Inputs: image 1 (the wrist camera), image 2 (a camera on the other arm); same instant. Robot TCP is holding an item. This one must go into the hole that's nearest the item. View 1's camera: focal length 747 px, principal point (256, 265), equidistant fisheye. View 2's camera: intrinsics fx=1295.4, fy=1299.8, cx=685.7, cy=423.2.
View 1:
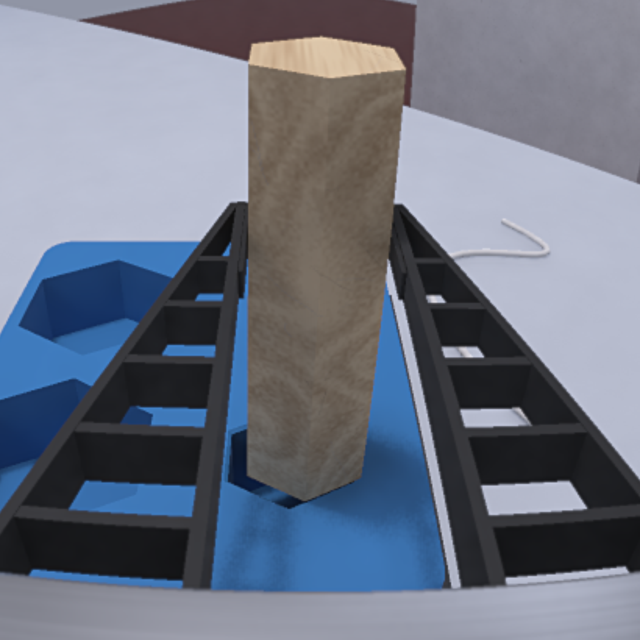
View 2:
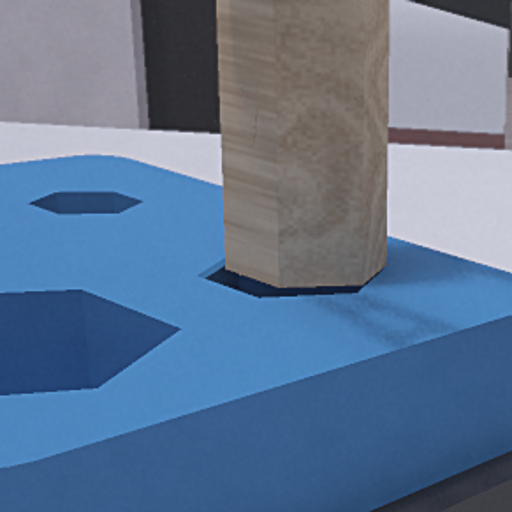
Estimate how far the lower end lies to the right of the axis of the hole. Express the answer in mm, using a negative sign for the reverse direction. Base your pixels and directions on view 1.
4.2
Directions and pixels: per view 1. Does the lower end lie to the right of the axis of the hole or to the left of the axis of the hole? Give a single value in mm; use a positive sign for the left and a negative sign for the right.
-4.2
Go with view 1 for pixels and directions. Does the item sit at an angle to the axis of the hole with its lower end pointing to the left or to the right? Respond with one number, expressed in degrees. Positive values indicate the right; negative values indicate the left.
-1.0
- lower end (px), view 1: (304, 454)
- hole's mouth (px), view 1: (289, 455)
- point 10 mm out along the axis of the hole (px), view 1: (289, 429)
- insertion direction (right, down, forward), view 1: [0.01, 0.87, 0.50]
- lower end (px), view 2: (308, 266)
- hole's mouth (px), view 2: (293, 271)
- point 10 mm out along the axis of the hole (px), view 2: (292, 228)
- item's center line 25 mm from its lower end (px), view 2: (306, 155)
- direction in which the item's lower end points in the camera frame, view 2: [-0.10, 0.92, 0.37]
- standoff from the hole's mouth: 0.4 mm
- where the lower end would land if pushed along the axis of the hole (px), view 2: (308, 268)
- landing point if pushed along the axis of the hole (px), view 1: (304, 455)
